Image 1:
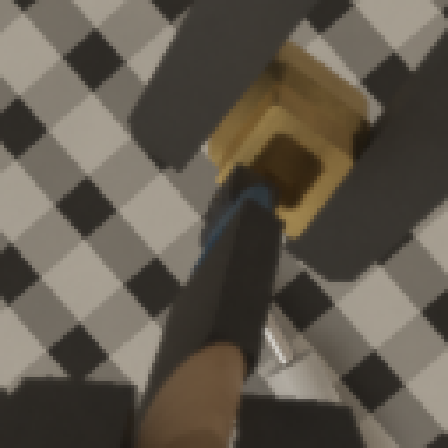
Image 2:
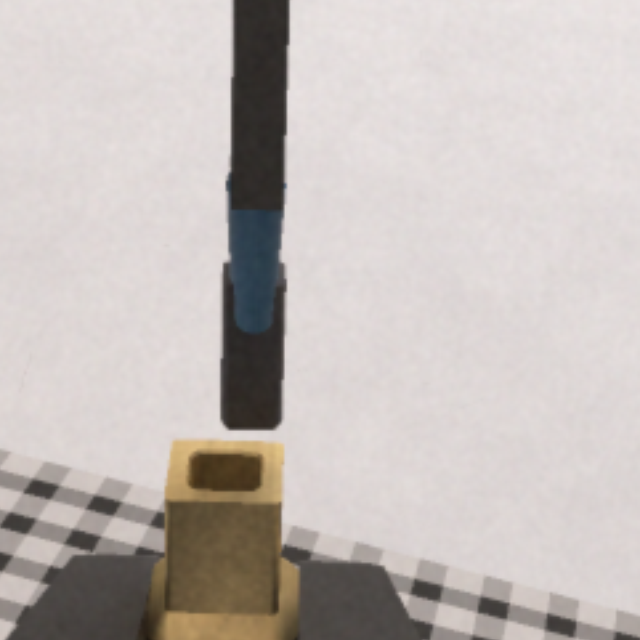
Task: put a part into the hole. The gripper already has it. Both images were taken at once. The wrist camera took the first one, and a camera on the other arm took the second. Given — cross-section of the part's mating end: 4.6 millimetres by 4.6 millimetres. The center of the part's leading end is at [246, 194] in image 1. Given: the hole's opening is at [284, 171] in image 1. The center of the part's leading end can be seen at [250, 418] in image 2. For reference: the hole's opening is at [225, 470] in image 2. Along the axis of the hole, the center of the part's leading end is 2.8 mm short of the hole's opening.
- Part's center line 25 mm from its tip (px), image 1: [221, 291]
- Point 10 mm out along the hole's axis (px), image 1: [281, 201]
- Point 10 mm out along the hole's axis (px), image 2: [227, 351]
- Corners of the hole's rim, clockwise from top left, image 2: [192, 450], [261, 452], [259, 490], [187, 488]
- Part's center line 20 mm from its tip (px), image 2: [256, 166]
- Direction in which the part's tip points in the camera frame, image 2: [-0.03, 0.93, 0.37]
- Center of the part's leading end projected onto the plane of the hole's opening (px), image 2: [250, 450]
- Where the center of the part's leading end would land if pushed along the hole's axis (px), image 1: [248, 186]
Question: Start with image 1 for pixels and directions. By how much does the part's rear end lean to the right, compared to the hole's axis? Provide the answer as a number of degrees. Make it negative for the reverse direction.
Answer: -1.6
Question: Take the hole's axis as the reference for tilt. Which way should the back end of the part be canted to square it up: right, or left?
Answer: It should be canted right.
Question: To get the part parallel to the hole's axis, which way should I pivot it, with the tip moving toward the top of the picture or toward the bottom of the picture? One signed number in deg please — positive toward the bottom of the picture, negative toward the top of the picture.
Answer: +2.1
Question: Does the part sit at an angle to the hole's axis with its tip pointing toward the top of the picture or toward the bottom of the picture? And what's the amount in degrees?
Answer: Up, 2.1 degrees
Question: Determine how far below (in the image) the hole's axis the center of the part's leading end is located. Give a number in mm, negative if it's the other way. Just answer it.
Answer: +1.3
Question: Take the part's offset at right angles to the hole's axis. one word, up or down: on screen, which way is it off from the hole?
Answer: down
